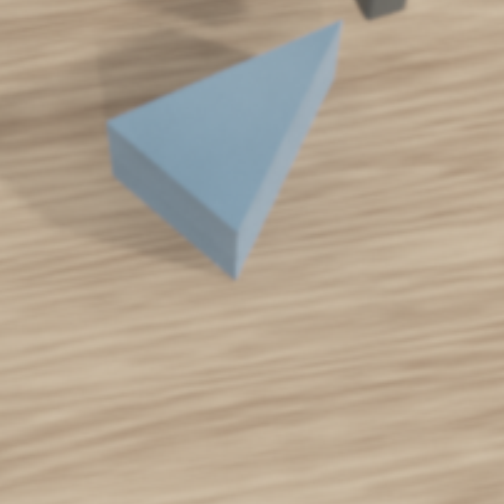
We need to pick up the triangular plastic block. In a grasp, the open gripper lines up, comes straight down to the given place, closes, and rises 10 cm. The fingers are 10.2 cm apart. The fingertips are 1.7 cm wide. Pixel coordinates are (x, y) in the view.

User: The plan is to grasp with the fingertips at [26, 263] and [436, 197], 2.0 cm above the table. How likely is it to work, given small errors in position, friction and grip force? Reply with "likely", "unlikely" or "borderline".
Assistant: unlikely
